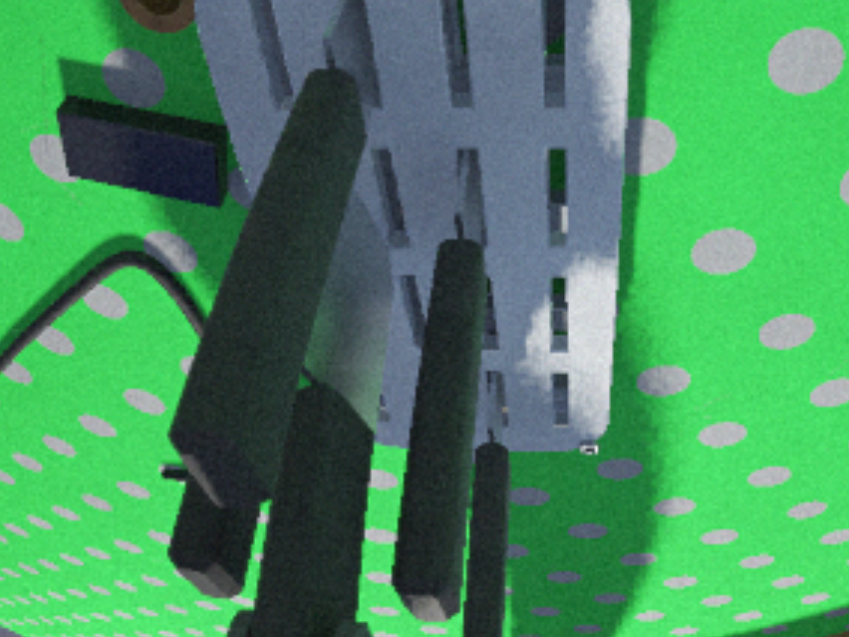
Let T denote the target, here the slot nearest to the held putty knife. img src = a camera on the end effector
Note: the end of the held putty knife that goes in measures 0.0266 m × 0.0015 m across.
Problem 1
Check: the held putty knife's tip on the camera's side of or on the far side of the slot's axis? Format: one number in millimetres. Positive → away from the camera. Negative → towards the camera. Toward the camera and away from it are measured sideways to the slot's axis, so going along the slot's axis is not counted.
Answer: -11.3

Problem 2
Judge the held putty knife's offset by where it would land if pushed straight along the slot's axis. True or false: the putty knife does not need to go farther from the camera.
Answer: False

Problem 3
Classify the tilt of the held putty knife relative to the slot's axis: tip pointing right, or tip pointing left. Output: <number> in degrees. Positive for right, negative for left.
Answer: -3

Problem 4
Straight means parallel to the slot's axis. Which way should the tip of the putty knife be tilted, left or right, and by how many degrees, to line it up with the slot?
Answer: Right, 3 degrees

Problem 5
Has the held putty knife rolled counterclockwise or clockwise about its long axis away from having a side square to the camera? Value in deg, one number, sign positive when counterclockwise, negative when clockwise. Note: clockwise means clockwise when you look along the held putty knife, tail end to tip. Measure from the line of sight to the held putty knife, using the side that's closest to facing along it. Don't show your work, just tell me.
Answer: 32

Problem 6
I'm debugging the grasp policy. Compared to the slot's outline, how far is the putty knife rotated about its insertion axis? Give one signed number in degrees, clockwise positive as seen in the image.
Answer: -14°

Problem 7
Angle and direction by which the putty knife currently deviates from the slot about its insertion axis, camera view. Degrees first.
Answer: 14° counterclockwise
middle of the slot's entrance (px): (390, 201)
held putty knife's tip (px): (368, 214)
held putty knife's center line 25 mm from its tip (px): (350, 314)
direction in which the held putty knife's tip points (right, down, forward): [-0.05, -0.67, 0.74]
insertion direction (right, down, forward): [0.00, -0.67, 0.74]
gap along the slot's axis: 16.4 mm
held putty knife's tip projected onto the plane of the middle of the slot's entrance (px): (383, 160)
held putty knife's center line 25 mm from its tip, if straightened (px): (343, 314)
